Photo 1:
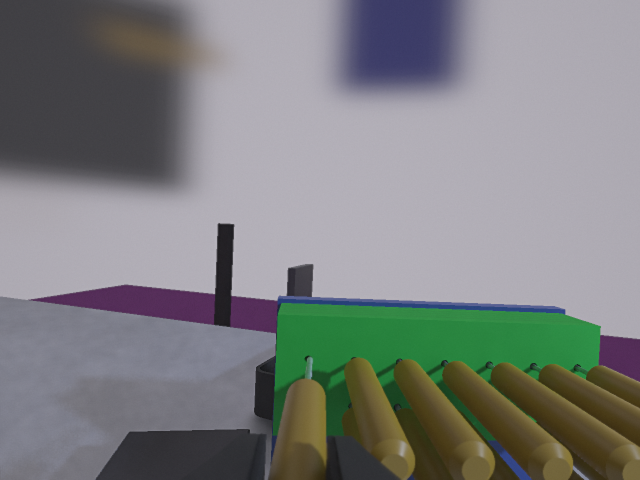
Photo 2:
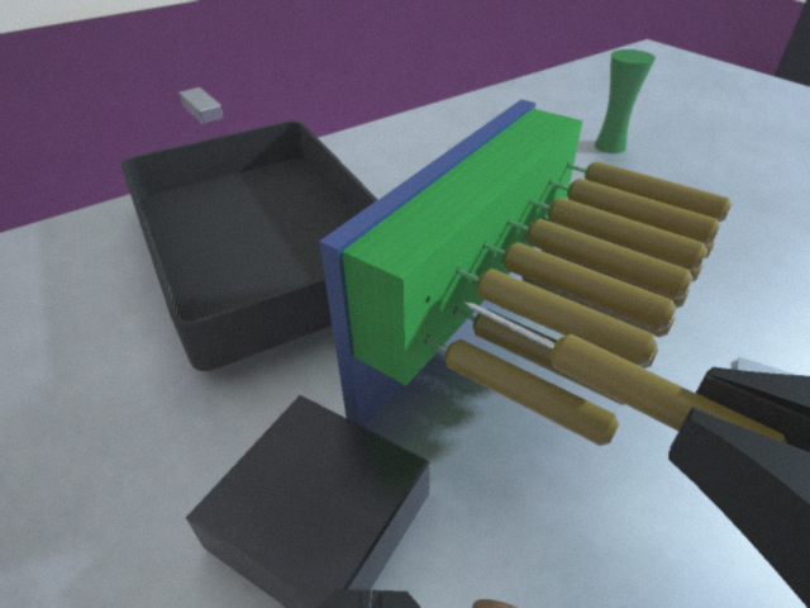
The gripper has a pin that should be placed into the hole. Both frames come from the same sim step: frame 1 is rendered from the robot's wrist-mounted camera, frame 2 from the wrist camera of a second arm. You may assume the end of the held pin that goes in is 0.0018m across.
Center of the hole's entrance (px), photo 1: (308,359)
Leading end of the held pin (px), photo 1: (310,356)
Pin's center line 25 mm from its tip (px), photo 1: (306,388)
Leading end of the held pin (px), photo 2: (464,302)
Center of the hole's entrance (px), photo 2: (427,300)
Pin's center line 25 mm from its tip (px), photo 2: (542,341)
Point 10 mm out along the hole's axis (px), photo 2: (455,312)
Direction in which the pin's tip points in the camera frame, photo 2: [-0.78, -0.41, 0.47]
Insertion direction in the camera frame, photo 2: [-0.81, -0.39, 0.45]
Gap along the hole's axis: 12.7 mm
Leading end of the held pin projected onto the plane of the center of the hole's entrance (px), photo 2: (428,286)
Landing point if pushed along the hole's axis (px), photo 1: (309,345)

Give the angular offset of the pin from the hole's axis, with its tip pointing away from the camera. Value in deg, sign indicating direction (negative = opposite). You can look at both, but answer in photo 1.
0

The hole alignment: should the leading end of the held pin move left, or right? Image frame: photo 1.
Left

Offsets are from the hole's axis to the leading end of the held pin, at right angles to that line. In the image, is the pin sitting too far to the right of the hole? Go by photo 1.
Yes

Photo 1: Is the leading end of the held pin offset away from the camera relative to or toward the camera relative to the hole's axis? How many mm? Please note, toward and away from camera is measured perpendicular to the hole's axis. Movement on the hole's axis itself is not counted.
5.3 mm toward

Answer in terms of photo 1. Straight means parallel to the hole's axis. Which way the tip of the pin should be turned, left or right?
It should be turned to the left.

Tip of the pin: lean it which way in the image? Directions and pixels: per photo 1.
Left

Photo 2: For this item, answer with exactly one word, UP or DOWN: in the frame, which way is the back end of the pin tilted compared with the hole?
DOWN
